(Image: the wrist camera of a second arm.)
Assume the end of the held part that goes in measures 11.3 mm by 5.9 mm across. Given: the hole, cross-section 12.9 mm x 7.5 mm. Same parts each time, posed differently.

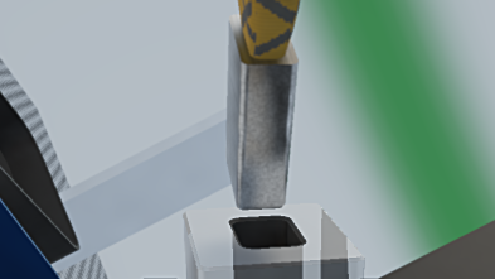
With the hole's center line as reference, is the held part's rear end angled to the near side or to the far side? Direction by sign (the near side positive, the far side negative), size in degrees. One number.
21

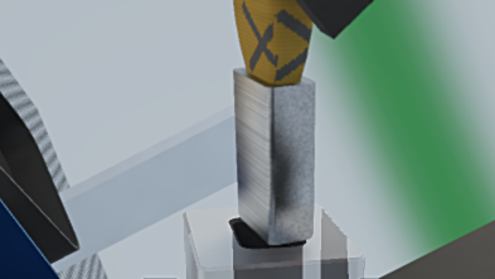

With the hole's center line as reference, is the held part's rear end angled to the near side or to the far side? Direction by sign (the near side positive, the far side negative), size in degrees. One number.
5

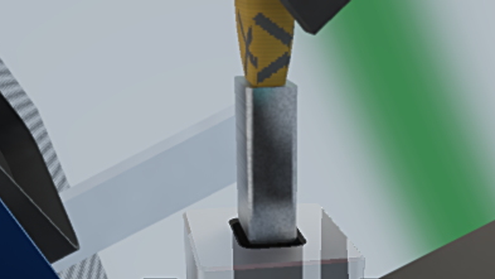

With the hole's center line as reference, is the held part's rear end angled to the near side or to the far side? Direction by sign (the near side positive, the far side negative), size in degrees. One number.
0

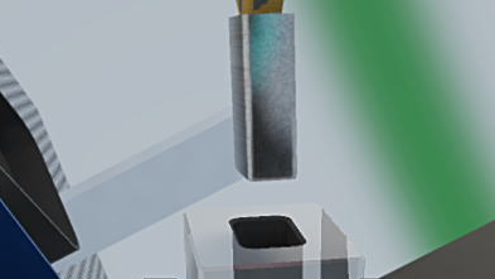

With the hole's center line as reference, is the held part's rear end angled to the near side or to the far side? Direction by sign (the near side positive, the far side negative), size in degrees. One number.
-5

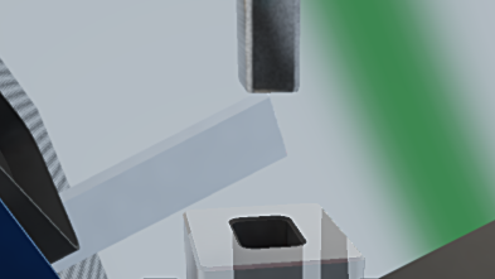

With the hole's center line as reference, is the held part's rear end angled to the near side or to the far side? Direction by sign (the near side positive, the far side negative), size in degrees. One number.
0

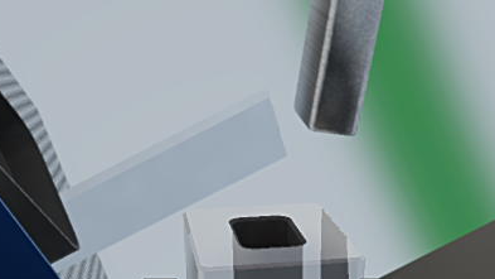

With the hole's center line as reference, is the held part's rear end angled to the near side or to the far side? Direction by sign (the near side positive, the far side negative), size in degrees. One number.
3

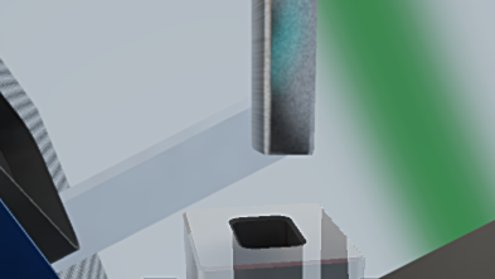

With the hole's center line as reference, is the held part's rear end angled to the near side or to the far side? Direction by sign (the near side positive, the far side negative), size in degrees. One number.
-7

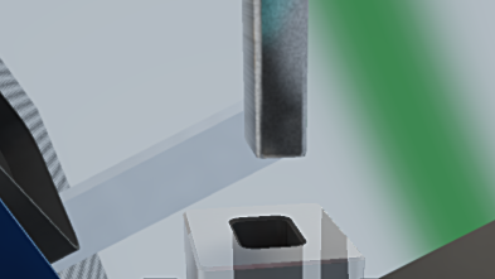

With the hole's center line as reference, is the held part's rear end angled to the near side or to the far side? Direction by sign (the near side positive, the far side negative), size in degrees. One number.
0
